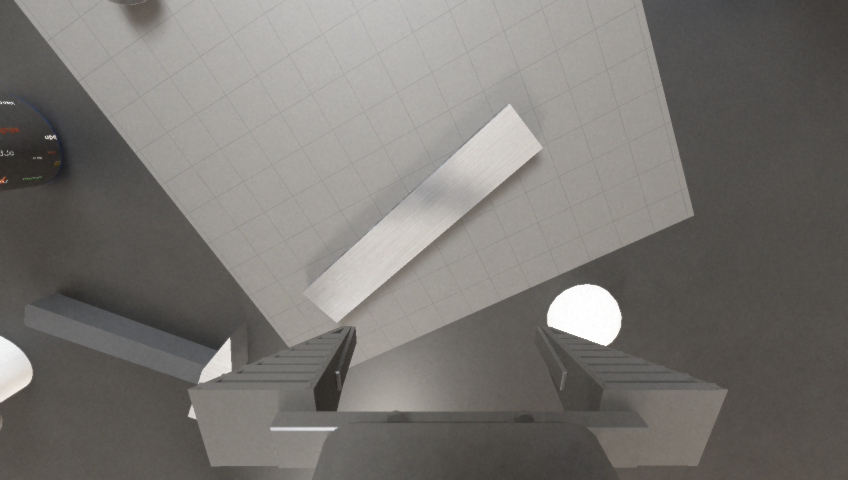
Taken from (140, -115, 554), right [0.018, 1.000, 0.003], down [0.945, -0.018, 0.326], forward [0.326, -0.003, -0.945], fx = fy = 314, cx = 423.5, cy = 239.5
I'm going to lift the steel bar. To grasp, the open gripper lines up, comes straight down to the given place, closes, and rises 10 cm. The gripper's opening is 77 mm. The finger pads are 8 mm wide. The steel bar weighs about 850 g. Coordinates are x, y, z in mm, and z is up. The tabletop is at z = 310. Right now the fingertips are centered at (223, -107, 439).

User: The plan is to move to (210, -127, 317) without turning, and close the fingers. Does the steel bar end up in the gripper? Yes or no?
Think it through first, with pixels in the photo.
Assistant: Open fingertips: (361, 226) and (459, 226)
Their height above the table: 7 mm
Way in: clear.
The fingers overlap it by 6 mm from their tips.
They meet a corner or a slope.
That's too steep for friction to hold.
Answer: No
